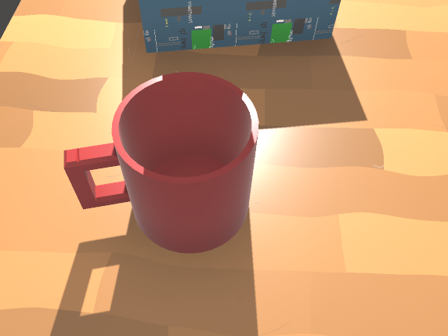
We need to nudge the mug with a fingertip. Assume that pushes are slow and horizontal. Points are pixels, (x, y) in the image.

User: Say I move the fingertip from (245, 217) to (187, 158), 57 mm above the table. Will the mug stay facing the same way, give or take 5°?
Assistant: Yes
